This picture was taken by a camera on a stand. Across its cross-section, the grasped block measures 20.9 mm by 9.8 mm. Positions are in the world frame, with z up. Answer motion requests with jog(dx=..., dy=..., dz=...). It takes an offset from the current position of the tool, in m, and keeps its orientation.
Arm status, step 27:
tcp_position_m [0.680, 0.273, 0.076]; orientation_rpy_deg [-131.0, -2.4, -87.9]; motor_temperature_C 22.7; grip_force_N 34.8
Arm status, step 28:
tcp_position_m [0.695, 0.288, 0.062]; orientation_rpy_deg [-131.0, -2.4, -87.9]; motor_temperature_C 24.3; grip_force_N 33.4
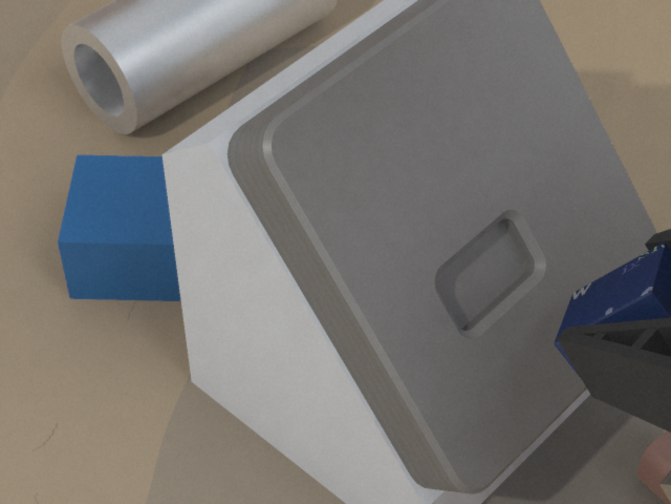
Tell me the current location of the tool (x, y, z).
[0.695, 0.288, 0.062]
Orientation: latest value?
[-131.0, -2.4, -87.9]
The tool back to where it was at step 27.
jog(dx=-0.015, dy=-0.015, dz=0.014)
